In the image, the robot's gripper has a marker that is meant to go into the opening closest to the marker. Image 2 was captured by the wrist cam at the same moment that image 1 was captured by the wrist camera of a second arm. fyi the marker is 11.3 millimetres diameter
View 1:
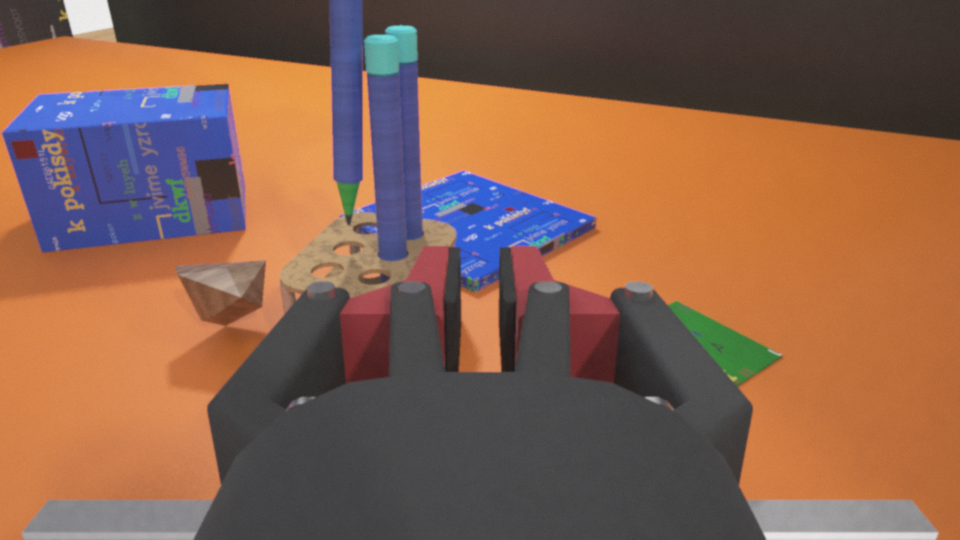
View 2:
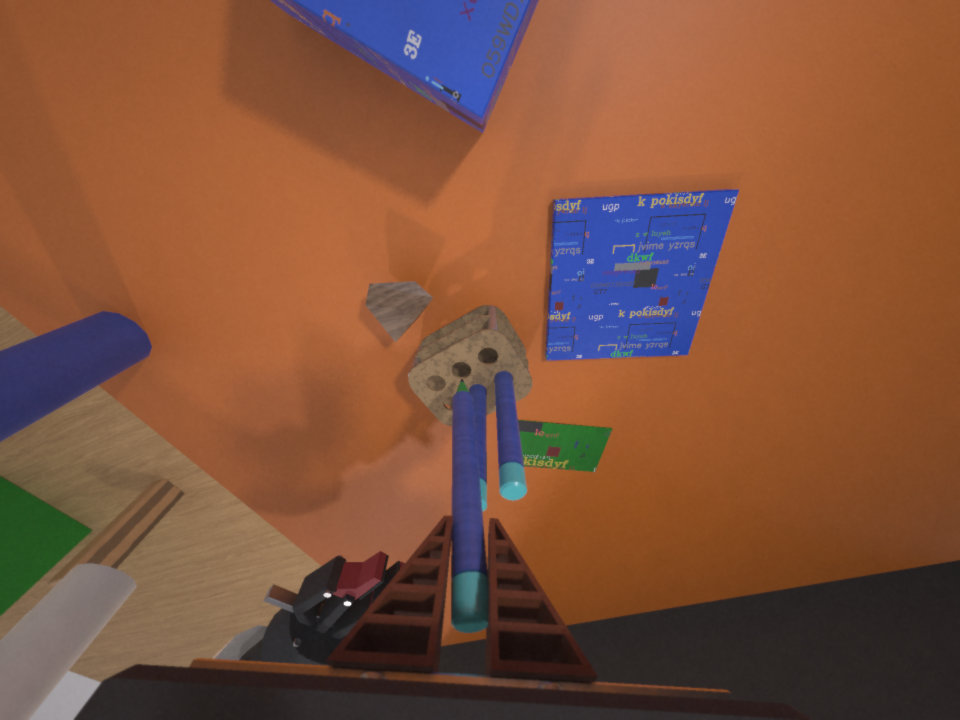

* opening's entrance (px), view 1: (348, 247)
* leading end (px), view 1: (348, 224)
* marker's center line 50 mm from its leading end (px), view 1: (347, 98)
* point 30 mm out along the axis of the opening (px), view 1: (342, 178)
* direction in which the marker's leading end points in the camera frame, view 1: [-0.07, 0.90, 0.44]
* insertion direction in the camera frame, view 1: [-0.01, 0.87, 0.49]
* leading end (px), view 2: (462, 379)
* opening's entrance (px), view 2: (461, 370)
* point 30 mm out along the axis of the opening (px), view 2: (457, 400)
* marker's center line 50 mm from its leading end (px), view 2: (464, 440)
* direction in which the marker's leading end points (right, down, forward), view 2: [-0.07, -0.51, 0.86]
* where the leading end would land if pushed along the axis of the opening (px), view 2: (463, 370)
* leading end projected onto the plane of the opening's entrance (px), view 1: (350, 247)
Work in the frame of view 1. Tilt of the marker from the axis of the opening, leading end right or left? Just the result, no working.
left
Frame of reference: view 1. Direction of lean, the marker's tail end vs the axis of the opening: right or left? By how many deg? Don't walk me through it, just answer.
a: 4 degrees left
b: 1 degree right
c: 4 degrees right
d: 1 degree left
c
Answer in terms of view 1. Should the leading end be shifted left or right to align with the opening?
left
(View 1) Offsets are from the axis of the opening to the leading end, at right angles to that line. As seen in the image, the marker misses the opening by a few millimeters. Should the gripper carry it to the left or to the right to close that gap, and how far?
To the left, 0.9 mm
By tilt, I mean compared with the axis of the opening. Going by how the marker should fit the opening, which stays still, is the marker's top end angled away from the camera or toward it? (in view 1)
The top end is angled 2 degrees away from the camera.
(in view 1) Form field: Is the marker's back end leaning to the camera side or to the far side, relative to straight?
The back end leans 2° to the far side.
